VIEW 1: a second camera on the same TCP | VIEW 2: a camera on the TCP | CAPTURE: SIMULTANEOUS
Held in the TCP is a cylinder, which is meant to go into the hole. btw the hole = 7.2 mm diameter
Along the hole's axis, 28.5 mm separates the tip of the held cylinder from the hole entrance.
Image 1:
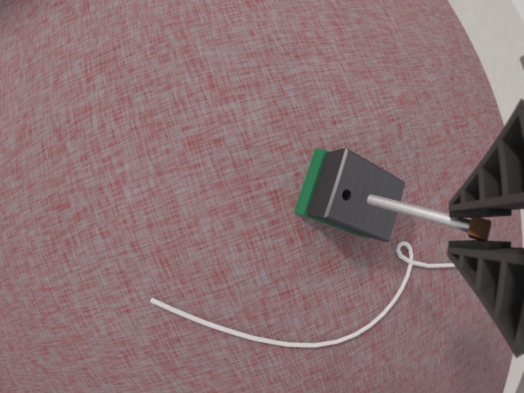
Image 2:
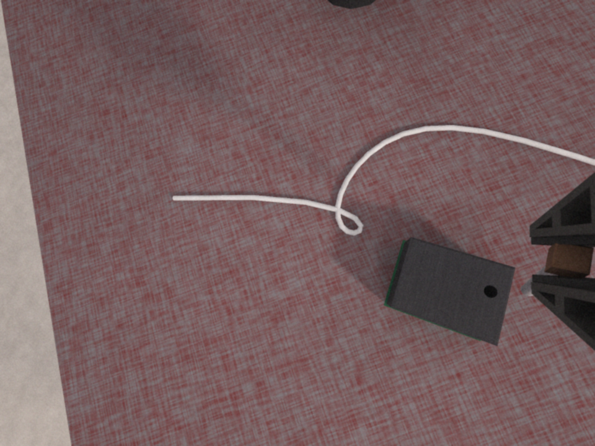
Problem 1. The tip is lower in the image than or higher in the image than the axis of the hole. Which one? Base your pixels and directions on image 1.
Lower

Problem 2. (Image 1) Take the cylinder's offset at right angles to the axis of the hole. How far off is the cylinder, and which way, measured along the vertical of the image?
1.7 mm toward the bottom

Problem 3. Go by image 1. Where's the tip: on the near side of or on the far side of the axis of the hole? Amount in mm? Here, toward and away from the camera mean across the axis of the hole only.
4.1 mm to the near side

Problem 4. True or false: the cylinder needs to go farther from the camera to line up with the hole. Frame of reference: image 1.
True

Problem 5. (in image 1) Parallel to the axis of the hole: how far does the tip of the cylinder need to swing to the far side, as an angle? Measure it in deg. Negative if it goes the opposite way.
18

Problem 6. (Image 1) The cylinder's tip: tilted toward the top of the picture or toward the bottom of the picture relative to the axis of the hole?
Up

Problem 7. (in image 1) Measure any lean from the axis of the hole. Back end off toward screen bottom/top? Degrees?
Toward screen bottom, 9°
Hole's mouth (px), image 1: (346, 195)
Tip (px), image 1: (370, 199)
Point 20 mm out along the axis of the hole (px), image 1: (366, 196)
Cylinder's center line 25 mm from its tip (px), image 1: (411, 210)
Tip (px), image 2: (527, 290)
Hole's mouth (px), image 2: (490, 291)
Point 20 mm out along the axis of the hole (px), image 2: (509, 292)
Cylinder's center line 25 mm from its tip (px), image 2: (540, 281)
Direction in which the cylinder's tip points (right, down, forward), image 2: [0.49, 0.35, 0.80]
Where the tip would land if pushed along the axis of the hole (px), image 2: (498, 288)
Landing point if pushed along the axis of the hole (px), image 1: (341, 197)

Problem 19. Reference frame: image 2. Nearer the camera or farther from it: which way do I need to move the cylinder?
Nearer the camera.

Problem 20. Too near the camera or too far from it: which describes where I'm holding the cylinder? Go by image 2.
Too far from it.

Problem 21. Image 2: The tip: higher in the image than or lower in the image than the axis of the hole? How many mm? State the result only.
1.7 mm higher

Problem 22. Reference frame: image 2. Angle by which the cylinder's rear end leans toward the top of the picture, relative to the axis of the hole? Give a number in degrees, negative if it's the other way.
9
